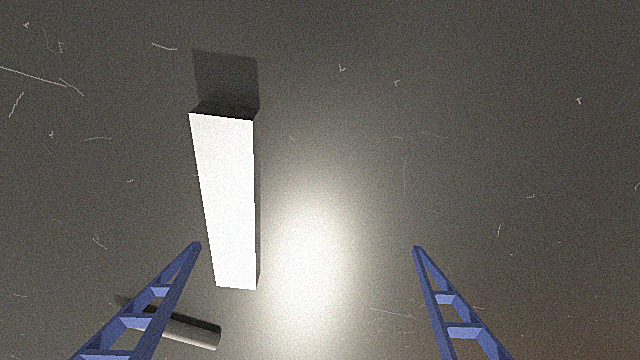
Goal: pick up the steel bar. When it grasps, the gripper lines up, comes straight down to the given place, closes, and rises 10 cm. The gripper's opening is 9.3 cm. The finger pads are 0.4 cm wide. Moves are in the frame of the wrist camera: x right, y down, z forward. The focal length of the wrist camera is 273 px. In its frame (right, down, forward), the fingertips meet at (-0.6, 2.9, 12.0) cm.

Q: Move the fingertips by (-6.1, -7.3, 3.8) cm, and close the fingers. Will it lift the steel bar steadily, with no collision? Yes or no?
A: No

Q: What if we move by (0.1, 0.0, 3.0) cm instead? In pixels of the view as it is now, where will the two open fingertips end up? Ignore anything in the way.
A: (225, 231) and (395, 235)

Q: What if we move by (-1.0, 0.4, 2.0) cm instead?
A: (197, 242) and (378, 246)

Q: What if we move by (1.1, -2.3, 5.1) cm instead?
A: (253, 188) and (401, 190)

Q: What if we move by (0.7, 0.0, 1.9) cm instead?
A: (231, 235) and (413, 239)

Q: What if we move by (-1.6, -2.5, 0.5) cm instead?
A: (172, 188) and (373, 191)

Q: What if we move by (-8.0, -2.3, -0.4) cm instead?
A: (12, 192) and (225, 195)
